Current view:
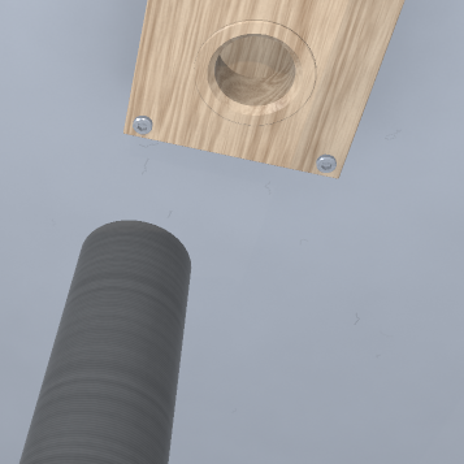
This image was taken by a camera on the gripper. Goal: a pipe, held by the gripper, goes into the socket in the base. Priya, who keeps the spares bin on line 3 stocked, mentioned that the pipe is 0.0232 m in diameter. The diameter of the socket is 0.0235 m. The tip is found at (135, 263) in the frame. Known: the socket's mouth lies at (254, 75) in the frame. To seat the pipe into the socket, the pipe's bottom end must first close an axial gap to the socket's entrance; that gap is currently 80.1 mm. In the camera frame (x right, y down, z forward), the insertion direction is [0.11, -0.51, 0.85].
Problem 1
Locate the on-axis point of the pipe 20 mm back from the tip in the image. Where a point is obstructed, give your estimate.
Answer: (119, 340)
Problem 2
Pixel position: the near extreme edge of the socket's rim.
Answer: (259, 40)
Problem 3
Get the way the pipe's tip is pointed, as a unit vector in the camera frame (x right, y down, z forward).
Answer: [0.11, -0.51, 0.85]
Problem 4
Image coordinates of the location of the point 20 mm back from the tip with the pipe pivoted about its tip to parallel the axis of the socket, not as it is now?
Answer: (119, 340)
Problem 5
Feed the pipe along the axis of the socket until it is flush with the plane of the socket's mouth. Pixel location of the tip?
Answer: (175, 67)
